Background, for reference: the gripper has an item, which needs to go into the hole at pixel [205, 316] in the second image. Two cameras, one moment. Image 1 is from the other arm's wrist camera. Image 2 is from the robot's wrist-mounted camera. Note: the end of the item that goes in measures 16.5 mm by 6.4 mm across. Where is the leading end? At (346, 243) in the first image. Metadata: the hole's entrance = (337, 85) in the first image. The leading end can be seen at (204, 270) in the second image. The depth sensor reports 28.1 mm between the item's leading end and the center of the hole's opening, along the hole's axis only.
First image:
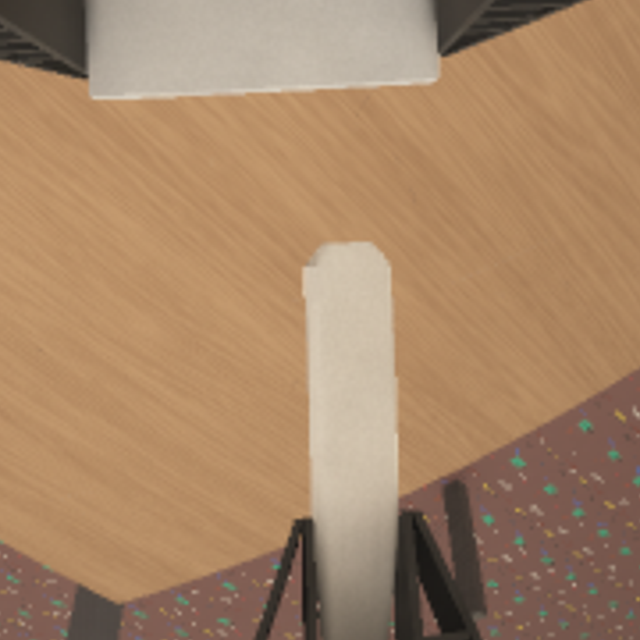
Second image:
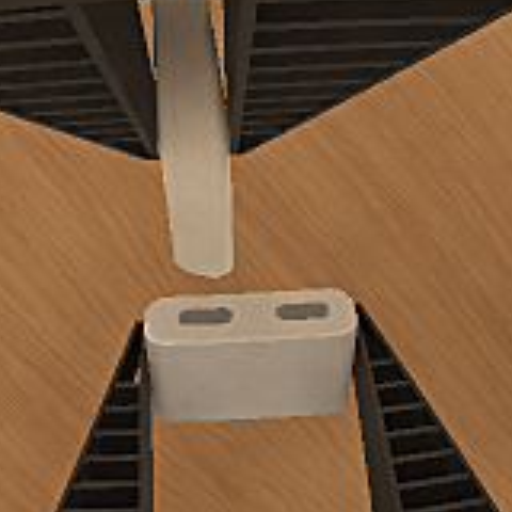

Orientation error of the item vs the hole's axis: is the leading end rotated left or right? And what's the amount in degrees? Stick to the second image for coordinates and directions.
Right, 1°
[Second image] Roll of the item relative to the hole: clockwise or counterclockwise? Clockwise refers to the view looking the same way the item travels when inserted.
Clockwise
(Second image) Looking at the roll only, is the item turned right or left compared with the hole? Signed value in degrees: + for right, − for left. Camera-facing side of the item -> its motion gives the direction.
-17
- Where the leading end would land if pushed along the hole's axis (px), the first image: (340, 88)
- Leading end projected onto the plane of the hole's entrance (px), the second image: (208, 344)
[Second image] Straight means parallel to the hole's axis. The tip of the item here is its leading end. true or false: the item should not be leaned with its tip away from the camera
true
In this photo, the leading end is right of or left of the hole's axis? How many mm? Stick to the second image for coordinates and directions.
Right, 0.5 mm
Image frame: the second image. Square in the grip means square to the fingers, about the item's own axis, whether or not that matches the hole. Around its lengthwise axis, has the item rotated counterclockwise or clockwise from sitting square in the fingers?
Clockwise
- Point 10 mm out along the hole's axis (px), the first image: (340, 137)
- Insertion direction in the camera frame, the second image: [0.10, 0.88, 0.47]
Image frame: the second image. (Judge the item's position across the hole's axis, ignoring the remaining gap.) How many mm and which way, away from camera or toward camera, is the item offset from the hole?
12.9 mm toward the camera.
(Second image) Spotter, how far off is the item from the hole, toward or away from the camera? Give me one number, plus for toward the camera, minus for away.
+12.9 mm
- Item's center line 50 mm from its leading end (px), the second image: (193, 141)
